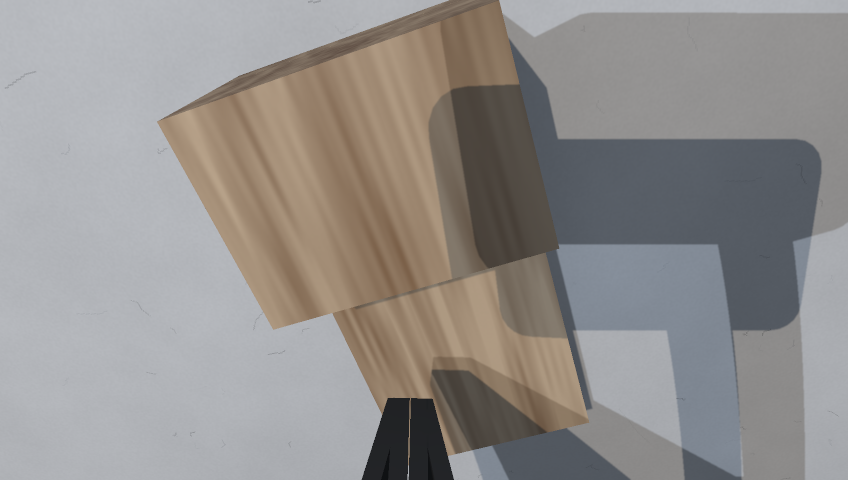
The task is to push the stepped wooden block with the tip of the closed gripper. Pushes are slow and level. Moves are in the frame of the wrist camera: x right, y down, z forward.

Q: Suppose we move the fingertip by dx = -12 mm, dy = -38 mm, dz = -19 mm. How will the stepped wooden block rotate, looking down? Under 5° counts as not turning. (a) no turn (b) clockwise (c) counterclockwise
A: b

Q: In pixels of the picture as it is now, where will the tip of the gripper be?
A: (334, 214)
